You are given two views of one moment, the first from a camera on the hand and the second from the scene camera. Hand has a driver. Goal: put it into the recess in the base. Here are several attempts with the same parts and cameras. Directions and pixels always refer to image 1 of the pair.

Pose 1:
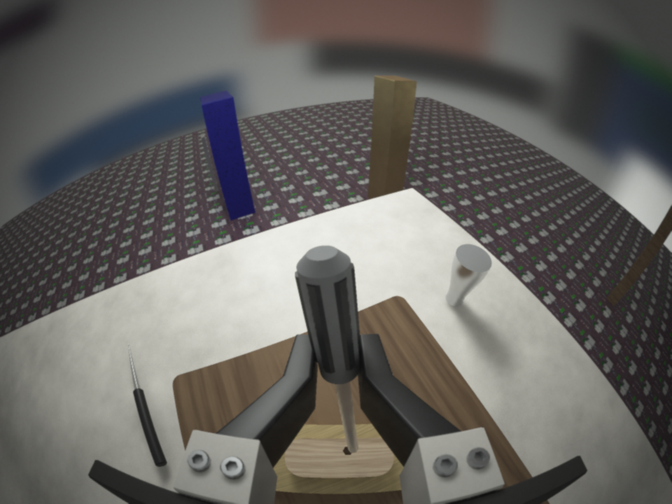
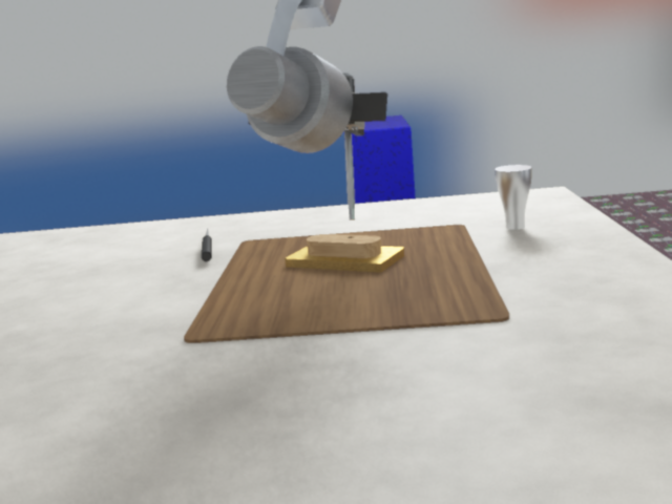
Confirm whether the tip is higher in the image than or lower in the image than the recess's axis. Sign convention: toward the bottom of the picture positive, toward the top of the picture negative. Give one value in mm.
0.3
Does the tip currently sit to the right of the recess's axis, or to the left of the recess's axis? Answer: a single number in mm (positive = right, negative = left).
2.5
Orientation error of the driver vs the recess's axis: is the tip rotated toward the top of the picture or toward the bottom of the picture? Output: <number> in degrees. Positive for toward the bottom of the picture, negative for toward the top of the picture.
16

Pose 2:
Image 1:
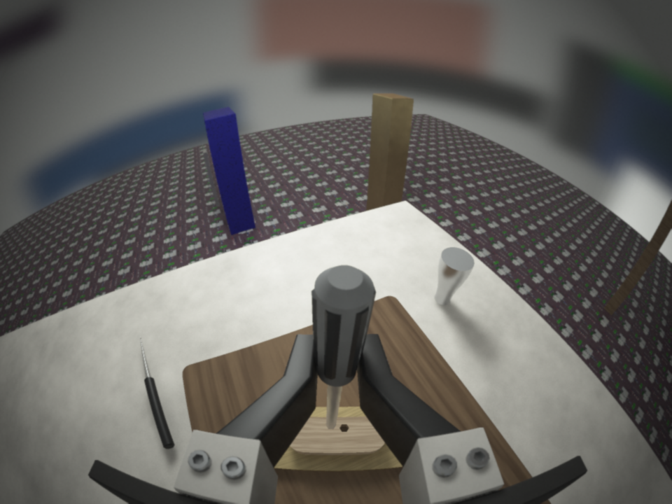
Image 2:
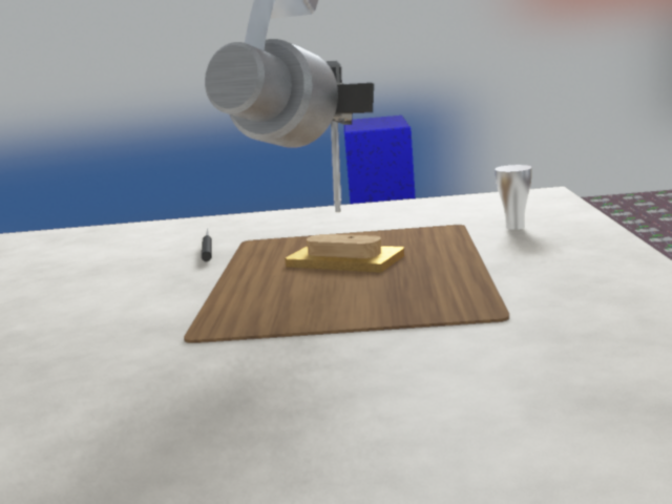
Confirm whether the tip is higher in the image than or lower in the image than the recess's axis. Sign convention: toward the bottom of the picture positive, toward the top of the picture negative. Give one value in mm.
3.5
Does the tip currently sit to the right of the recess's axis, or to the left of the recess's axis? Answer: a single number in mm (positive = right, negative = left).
-8.5
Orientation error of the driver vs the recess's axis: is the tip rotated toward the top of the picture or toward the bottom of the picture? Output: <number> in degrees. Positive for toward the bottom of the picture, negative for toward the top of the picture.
1

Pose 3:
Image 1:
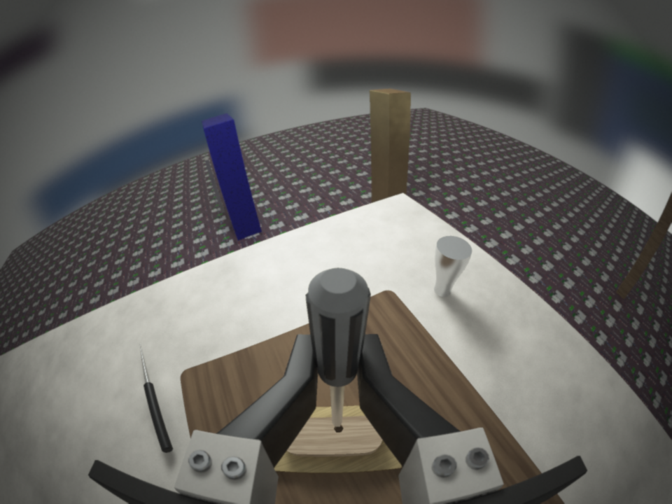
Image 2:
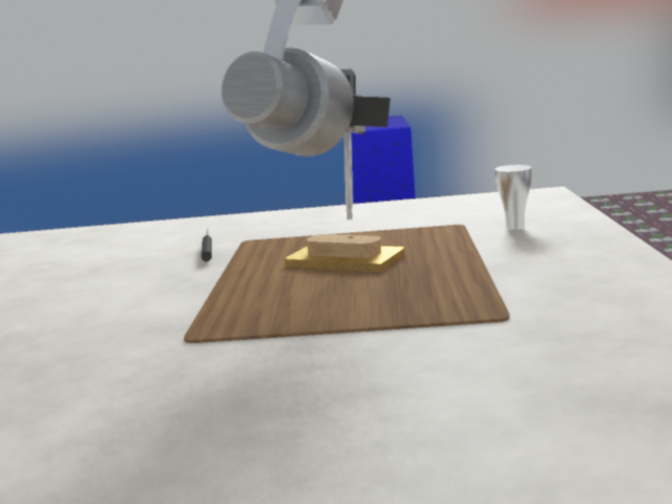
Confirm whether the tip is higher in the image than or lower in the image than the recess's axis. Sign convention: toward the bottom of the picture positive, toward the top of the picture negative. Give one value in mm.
0.0
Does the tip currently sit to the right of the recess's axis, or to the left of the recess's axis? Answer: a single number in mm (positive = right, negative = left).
0.0
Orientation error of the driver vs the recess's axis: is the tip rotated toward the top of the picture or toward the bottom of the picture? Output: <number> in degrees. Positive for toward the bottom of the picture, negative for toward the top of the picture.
0

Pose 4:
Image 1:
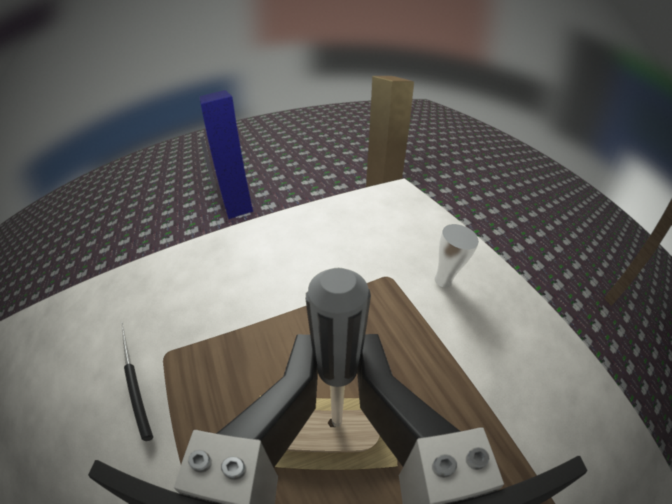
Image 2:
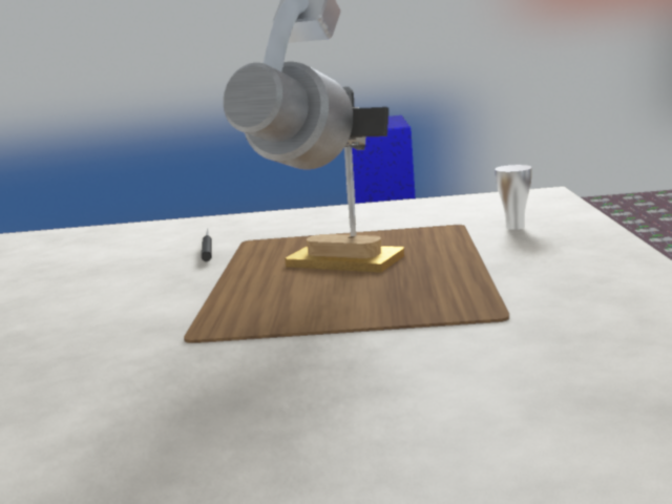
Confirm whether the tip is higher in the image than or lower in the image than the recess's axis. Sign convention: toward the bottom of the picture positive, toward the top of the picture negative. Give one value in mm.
0.2
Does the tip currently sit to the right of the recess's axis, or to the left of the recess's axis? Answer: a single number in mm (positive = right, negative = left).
2.5
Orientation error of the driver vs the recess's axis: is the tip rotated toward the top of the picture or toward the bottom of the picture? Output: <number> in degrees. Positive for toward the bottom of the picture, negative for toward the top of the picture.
3
